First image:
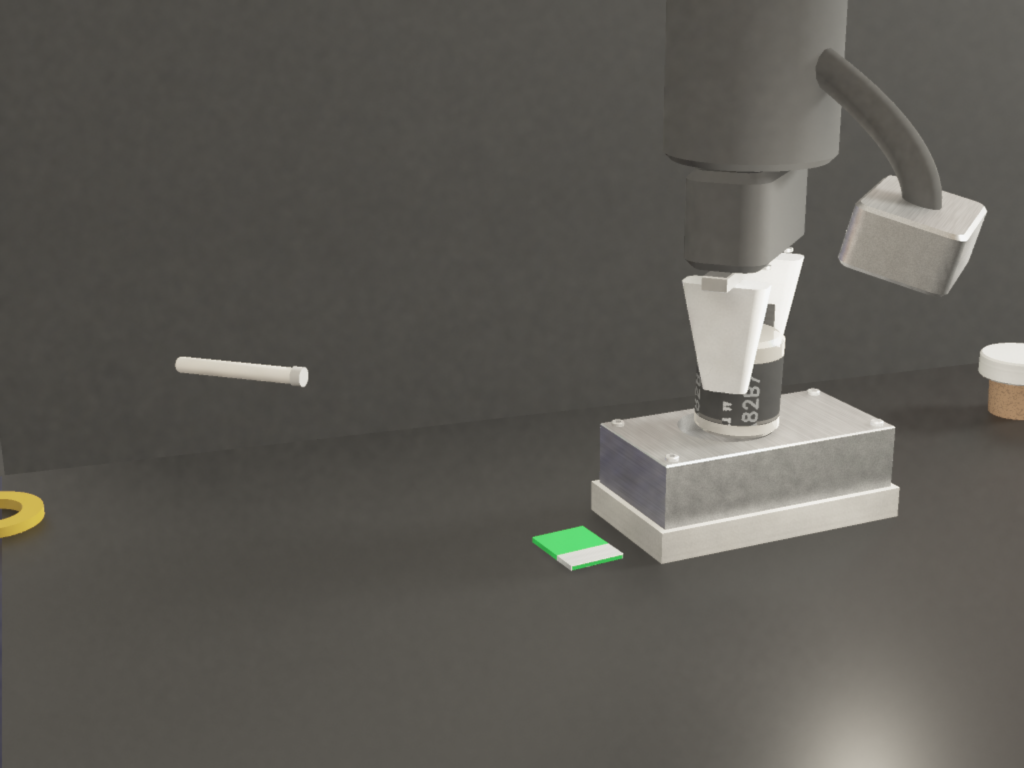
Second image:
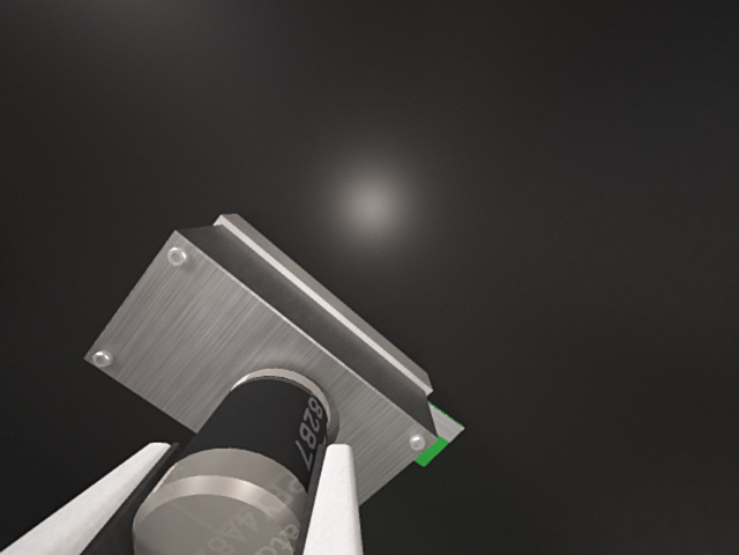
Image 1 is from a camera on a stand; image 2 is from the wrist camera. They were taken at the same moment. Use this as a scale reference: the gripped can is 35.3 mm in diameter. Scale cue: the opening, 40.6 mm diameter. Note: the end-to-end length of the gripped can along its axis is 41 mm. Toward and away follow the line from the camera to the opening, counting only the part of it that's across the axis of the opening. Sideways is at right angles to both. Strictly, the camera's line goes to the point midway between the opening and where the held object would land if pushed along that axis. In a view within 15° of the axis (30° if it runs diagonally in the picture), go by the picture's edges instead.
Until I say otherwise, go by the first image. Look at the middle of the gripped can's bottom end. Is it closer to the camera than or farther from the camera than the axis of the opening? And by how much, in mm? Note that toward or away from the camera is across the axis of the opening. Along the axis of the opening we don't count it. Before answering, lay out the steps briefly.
The first image: leading end at (735, 425), opening at (725, 425)
The second image: leading end at (279, 411), opening at (282, 421)
Let g be the gap along the axis, d the offset away from the first image's camera, and s the offset to the right in the first image
s ≈ 4.3 mm
In the first image it looks 0.2 mm out along the axis: 0.94 g + 0.33 d = 0.2
In the second image it looks -2.0 mm across the axis (right is positive): -0.78 d - 0.62 s = -2.0
Solving: g = 0.5 mm, d = -0.9 mm
Final answer: 0.9 mm closer

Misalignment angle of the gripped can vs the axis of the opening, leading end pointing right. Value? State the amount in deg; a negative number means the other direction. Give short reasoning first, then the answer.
Leading end at (735, 425)
10 mm back along its center line: (737, 403)
If it were straight, that would be at (736, 402)
The difference has a component of 0.5 px right
At about 2.41 px/mm, that's 0.5 / 2.41 = 0.2 mm
Its back end leans asin(0.2 / 10) = 1° that way, so its leading end points left
Final answer: -1

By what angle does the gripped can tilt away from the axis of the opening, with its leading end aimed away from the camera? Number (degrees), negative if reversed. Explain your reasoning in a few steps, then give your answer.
Leading end at (735, 425)
10 mm back along its center line: (737, 403)
If it were straight, that would be at (736, 402)
The difference has a component of 0.1 px closer to the camera
At about 0.75 px/mm, that's 0.1 / 0.75 = 0.1 mm
Its back end leans asin(0.1 / 10) = 1° that way, so its leading end points farther from the camera
Final answer: 1

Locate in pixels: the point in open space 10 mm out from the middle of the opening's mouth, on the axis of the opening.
(726, 403)

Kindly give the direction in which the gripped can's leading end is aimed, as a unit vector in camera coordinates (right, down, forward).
[-0.01, 0.95, 0.33]

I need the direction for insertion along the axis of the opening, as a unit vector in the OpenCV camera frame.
[0.01, 0.95, 0.31]

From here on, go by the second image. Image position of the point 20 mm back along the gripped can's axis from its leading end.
(256, 462)

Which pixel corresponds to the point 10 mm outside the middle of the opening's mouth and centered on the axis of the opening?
(272, 444)

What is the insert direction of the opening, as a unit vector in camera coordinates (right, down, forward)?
[0.01, -0.25, 0.97]

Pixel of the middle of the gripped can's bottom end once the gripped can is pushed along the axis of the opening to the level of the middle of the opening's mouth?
(280, 410)

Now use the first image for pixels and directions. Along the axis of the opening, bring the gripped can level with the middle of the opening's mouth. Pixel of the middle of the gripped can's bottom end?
(735, 426)

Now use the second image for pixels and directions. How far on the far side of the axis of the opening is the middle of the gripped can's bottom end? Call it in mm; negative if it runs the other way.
-3.9
